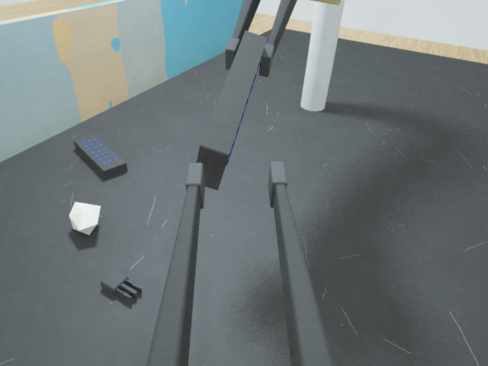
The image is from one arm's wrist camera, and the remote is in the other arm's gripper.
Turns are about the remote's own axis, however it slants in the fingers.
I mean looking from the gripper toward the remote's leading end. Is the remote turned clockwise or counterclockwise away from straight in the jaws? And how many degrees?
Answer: Counterclockwise, 10°
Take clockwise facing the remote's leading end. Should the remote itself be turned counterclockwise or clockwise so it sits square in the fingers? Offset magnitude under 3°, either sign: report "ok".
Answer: Counterclockwise
